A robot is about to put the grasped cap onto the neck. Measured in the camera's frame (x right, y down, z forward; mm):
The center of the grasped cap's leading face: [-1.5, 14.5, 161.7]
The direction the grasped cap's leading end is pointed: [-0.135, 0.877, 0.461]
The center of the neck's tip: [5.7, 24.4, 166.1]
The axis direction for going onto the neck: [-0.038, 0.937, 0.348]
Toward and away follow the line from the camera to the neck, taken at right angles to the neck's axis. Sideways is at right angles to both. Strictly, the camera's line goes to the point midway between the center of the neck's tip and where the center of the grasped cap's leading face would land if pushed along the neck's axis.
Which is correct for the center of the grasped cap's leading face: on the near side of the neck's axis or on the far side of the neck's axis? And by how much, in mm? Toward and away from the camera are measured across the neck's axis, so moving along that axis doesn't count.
1 mm to the near side
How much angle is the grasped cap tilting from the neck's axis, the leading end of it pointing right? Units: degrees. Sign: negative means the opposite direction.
-6
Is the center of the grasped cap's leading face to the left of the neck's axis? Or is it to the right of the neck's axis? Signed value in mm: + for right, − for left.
-8
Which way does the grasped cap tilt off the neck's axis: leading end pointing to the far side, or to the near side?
far side
